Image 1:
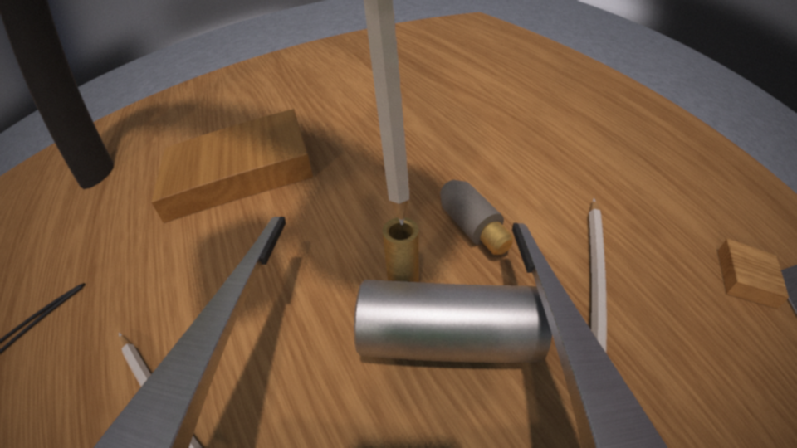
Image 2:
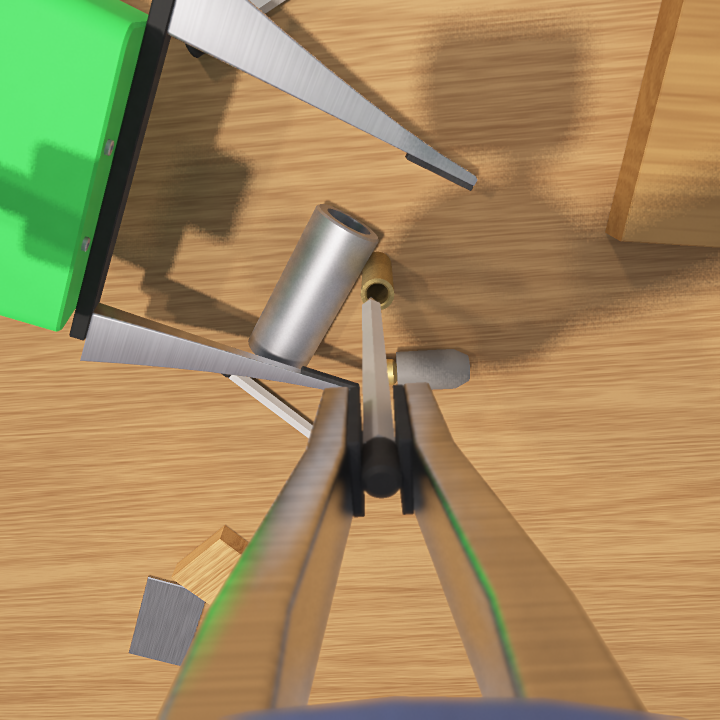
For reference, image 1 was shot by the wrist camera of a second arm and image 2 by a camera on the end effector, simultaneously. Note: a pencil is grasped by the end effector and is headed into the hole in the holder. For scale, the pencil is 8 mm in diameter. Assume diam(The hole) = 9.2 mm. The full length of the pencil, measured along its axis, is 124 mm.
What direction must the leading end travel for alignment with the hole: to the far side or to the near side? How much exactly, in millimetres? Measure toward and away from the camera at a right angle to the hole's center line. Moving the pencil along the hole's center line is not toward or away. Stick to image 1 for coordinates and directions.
2.6 mm to the far side
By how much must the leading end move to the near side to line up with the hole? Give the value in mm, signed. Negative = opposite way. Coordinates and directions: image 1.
-2.6
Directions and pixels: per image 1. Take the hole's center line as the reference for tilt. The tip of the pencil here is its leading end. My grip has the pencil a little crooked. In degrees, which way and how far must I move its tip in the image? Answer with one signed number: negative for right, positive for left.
2.2°
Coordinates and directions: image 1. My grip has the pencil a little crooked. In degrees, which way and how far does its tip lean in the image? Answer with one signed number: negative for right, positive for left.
-2.2°
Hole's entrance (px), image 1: (400, 229)
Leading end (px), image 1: (402, 224)
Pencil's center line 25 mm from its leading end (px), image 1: (396, 169)
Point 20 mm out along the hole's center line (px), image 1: (398, 189)
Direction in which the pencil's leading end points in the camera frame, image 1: [0.08, 0.71, 0.70]
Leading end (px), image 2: (370, 298)
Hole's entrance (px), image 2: (377, 294)
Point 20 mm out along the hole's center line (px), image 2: (377, 311)
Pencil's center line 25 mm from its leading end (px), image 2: (372, 318)
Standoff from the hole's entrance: 5.8 mm
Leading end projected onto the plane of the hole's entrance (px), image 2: (371, 293)
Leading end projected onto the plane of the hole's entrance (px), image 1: (402, 234)
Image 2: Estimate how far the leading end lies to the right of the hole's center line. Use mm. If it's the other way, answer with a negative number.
-2.6
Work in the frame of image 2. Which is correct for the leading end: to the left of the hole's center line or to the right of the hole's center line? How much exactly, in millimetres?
2.6 mm left
